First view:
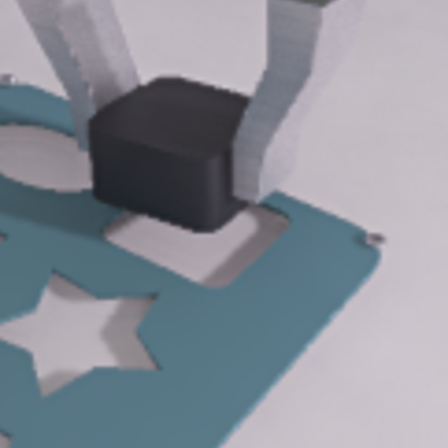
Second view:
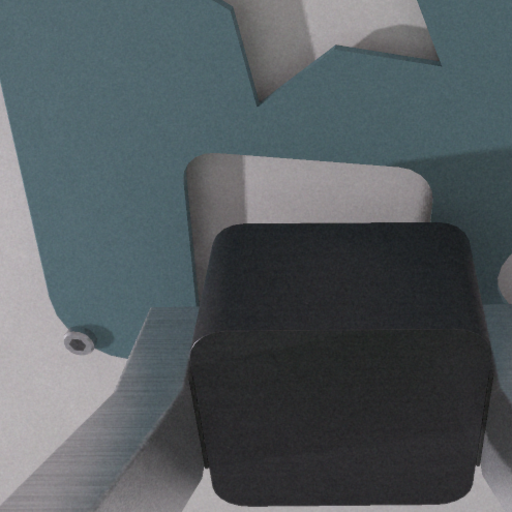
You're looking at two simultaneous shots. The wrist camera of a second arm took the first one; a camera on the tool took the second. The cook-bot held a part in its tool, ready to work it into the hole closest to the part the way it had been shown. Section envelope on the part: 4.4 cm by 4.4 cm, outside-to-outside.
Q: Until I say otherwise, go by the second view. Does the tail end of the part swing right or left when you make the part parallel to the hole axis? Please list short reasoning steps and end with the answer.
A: Leading end at [342, 315]
20 mm back along its center line: [342, 408]
If it were straight, that would be at [327, 402]
The difference has a component of 15.4 px right
At about 6.23 px/mm, that's 15.4 / 6.23 = 2.5 mm
Its tail end leans asin(2.5 / 20) = 7° that way, so its leading end points left
So: Left
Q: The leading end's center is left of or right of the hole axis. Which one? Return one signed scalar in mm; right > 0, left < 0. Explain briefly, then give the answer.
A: Leading end at [342, 315], hole at [306, 261]
Gap along the axis ≈ 8.2 mm
Pushed straight in, it lands at [347, 285]
Its miss has a component of 44.2 px right
Scale that way ≈ 5.25 px/mm
Offset = 44.2 / 5.25 = 8.4 mm
So: 8.4
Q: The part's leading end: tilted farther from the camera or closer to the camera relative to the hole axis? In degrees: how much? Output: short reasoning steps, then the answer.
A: Leading end at [342, 315]
20 mm back along its center line: [342, 408]
If it were straight, that would be at [327, 402]
The difference has a component of 3.8 px farther from the camera
At about 4.27 px/mm, that's 3.8 / 4.27 = 0.9 mm
Its tail end leans asin(0.9 / 20) = 3° that way, so its leading end points closer to the camera
So: 3° closer
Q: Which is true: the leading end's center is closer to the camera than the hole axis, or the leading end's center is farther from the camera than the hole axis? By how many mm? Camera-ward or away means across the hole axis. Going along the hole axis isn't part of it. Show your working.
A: The second view: leading end at [342, 315], hole at [306, 261]
The first view: leading end at [187, 186], hole at [198, 225]
Let g be the gap along the axis, d the offset away from the second view's camera, and s the offset to the right in the second view
s ≈ 8.4 mm
In the second view it looks 8.0 mm out along the axis: 0.64 g + 0.76 d - 0.03 s = 8.0
In the first view it looks -3.9 mm across the axis (right is positive): 0.64 d - 0.76 s = -3.9
Solving: g = 8.3 mm, d = 3.9 mm
So: 3.9 mm farther
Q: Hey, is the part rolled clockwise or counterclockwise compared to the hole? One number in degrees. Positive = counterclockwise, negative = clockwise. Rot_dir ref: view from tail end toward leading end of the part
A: 1
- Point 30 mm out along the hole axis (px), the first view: [202, 141]
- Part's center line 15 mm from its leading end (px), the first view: [186, 141]
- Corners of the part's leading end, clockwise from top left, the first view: [84, 197], [166, 140], [285, 175], [211, 238]
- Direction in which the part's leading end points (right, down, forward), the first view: [-0.04, 0.78, 0.62]
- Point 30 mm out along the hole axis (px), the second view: [277, 383]
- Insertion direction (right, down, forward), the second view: [0.10, -0.50, 0.86]
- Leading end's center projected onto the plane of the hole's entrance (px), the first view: [186, 208]
